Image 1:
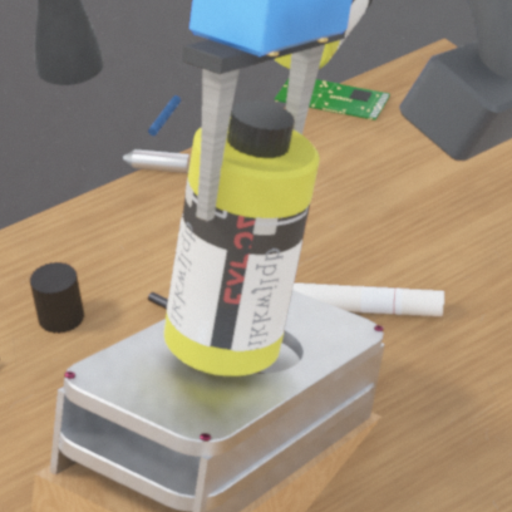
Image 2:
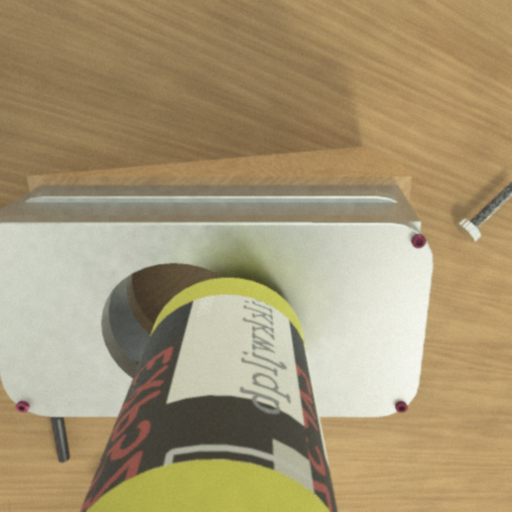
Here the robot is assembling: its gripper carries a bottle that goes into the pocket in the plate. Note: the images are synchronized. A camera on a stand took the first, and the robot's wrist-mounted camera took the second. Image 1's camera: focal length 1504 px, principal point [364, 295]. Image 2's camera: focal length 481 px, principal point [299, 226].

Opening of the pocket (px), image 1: [242, 343]
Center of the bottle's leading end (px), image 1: [221, 344]
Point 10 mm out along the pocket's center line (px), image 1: [245, 322]
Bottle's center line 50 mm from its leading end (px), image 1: [240, 238]
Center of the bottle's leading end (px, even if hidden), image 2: [228, 344]
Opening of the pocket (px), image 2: [181, 333]
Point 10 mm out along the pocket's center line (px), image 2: [174, 353]
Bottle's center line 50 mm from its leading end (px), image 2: [217, 466]
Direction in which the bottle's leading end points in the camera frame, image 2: [-0.09, -0.30, 0.95]
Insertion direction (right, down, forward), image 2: [0.00, -0.38, 0.92]
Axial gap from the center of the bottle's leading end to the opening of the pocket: 5.4 mm
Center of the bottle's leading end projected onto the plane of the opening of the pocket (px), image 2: [231, 334]
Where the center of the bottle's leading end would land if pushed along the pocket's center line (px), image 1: [219, 356]
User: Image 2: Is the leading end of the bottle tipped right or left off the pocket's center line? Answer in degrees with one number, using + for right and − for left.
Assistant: -3
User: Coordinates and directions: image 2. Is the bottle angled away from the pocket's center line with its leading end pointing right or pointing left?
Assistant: Left
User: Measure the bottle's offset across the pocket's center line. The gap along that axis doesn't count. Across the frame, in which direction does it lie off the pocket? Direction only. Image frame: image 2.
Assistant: right
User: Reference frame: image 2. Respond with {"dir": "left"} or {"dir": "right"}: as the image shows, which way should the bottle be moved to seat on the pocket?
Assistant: {"dir": "left"}
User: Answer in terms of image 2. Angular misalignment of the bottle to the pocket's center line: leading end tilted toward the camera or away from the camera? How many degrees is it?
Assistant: Away, 6°
